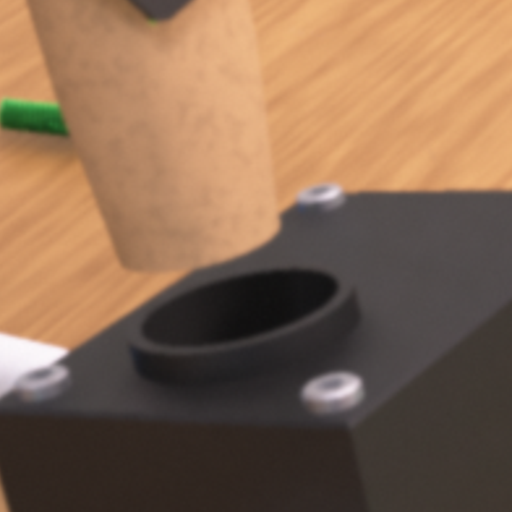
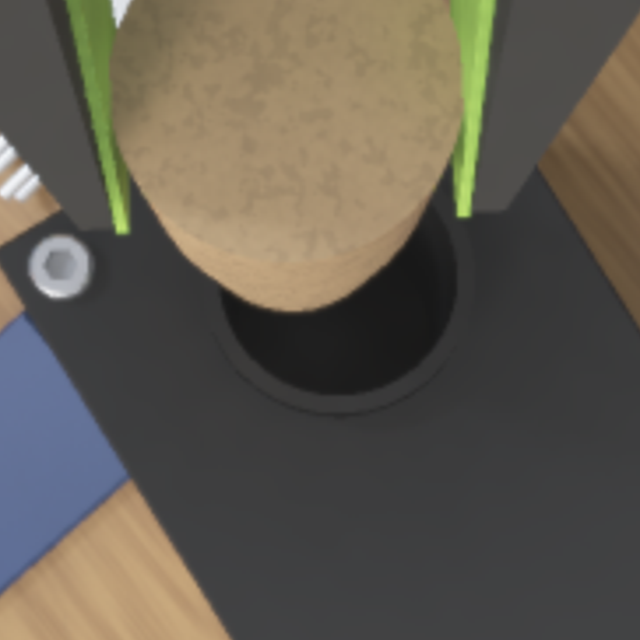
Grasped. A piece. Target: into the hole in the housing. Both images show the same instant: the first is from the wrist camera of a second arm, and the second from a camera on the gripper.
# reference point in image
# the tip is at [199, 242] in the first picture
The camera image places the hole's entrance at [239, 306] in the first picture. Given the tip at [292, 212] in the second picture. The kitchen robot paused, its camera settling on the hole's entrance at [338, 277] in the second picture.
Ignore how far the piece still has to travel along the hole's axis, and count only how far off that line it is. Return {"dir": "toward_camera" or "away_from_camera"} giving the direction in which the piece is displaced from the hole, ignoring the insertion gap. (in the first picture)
{"dir": "toward_camera"}
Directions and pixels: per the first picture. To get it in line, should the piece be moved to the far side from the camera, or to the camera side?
To the far side from the camera, 5.6 mm.
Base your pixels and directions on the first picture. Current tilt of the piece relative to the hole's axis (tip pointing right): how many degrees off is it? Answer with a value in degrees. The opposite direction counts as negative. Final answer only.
0
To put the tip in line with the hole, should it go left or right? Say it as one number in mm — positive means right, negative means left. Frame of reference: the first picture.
2.7
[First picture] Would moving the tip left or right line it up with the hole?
right
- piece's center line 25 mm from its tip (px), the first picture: [146, 30]
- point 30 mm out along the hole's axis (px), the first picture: [179, 61]
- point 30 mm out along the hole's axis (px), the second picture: [344, 214]
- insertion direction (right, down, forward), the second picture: [0.00, 0.03, 1.00]
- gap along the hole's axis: 10.5 mm
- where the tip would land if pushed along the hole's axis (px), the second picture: [293, 234]
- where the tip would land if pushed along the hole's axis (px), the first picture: [220, 327]
